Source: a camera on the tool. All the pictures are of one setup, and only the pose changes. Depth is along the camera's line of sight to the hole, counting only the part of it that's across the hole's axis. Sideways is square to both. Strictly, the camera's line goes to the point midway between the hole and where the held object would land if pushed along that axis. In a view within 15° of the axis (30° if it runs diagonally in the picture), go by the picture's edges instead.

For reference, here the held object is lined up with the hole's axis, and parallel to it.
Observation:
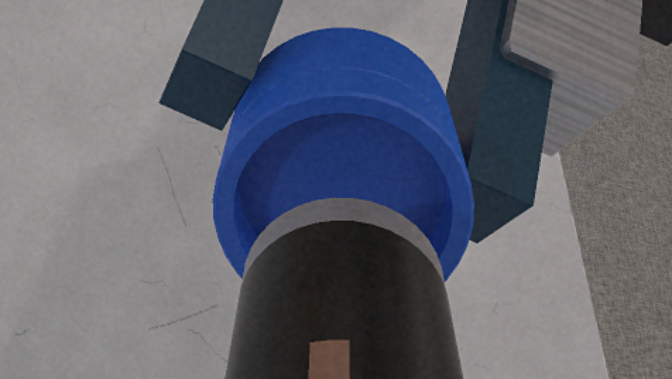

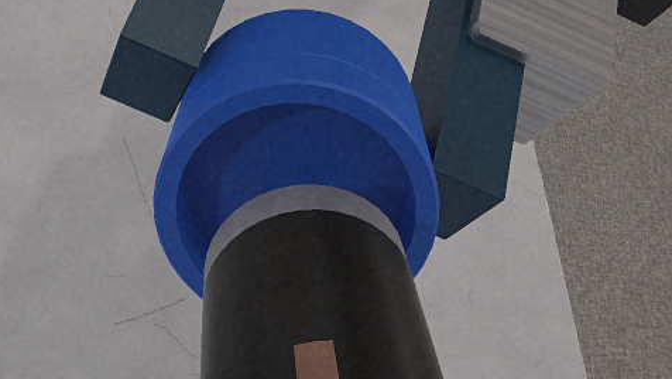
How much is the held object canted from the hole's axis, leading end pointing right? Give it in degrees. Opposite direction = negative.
-5

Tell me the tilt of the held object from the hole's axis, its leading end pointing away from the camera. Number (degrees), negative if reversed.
-3

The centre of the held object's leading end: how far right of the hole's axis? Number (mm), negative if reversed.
1

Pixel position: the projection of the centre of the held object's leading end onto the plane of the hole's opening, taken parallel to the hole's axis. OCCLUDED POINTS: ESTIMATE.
[303, 238]

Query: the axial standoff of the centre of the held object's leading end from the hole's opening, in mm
4

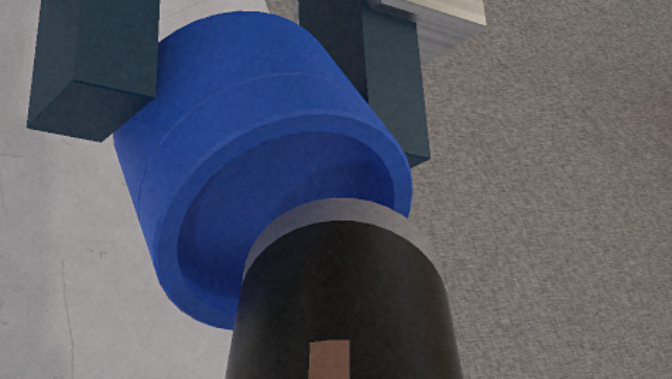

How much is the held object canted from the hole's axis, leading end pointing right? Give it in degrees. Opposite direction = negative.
16

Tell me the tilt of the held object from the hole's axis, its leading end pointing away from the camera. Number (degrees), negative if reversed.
20

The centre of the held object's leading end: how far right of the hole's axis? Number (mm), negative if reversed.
2

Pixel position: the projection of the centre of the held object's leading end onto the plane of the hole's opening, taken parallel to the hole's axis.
[312, 223]

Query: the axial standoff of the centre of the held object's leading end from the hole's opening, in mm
9

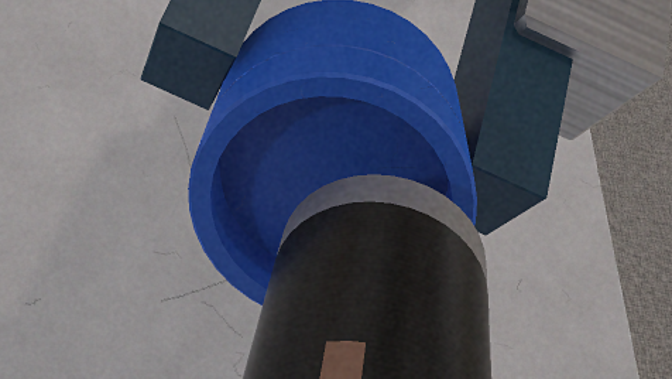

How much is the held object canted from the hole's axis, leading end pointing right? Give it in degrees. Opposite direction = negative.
4

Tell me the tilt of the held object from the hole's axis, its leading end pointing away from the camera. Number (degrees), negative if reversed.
-5

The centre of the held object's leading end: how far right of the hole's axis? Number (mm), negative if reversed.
6

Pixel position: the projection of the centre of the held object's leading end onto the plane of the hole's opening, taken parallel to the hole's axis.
[382, 227]

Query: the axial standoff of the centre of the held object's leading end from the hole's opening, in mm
4

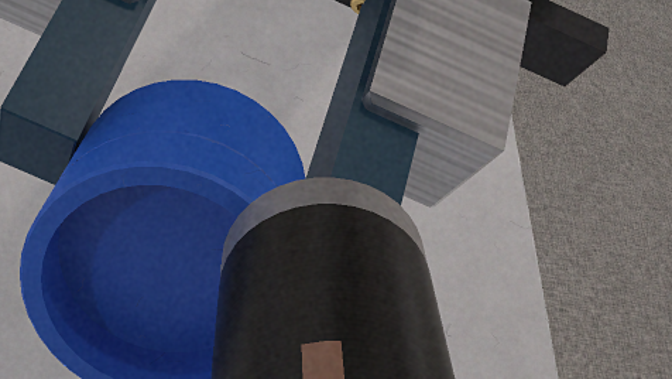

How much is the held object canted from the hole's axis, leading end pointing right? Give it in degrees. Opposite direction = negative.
-4

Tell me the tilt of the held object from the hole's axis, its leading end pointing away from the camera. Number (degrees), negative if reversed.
-5

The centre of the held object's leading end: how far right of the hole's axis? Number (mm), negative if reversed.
16

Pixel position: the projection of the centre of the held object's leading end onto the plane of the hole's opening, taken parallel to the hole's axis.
[322, 244]

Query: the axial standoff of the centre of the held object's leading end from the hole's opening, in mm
1

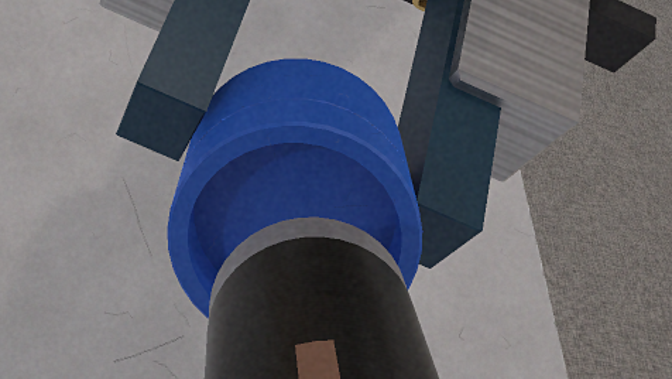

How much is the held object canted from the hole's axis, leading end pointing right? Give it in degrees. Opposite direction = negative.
-4

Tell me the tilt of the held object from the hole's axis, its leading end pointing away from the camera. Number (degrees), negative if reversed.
3

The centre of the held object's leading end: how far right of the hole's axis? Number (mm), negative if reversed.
2

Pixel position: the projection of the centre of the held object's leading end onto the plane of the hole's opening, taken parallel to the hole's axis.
[307, 233]

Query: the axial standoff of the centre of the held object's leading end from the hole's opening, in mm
14

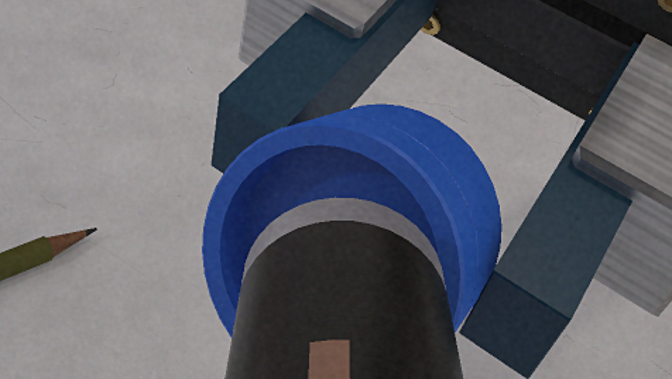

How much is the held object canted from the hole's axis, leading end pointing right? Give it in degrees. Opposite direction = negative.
-18

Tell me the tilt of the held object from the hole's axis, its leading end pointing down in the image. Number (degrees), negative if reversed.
-17

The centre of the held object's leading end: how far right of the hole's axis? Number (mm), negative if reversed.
4

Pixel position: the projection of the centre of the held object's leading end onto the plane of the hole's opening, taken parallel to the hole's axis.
[355, 265]

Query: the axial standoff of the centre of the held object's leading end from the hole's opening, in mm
4

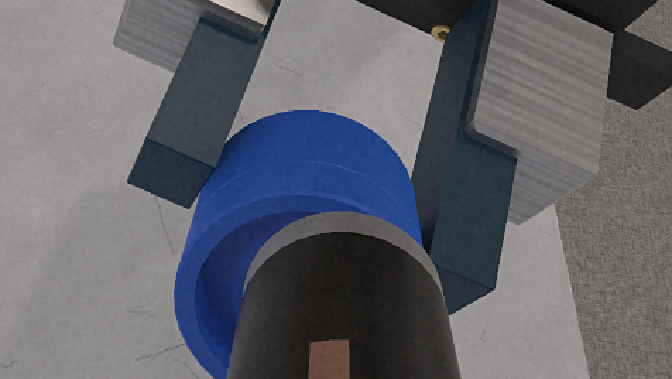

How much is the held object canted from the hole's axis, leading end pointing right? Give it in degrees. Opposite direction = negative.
0

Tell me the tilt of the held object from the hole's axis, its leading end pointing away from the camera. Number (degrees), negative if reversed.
4

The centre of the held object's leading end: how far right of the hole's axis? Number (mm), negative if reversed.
5

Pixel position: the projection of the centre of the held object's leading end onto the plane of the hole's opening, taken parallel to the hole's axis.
[341, 240]

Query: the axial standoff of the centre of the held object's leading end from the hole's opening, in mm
10
